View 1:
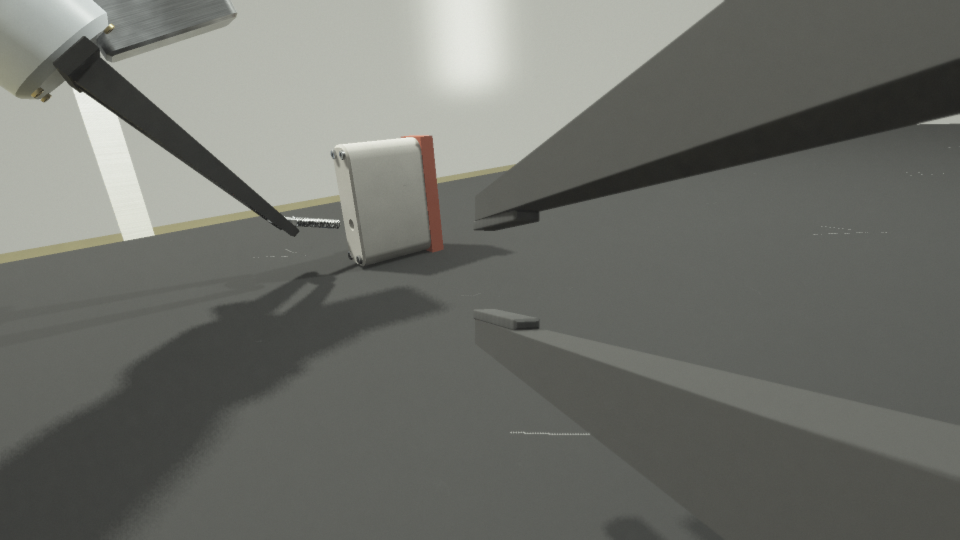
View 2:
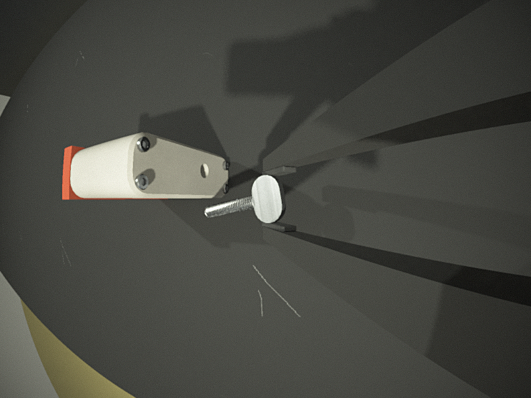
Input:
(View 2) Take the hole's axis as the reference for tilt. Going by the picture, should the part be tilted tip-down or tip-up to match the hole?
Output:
tip-up
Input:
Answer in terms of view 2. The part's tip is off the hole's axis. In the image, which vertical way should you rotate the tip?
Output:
Up
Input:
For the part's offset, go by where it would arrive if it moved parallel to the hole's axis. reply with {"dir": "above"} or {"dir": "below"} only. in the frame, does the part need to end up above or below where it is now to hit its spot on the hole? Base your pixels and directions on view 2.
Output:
{"dir": "above"}
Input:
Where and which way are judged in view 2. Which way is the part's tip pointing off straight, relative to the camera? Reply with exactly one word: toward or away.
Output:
away
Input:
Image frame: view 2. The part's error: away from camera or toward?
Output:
Away from the camera.
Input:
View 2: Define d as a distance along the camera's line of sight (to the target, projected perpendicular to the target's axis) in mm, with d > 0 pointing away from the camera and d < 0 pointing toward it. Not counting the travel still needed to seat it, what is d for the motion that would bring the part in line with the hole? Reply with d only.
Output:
-2
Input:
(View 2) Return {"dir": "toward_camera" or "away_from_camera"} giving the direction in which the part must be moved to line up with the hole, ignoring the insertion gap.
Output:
{"dir": "toward_camera"}
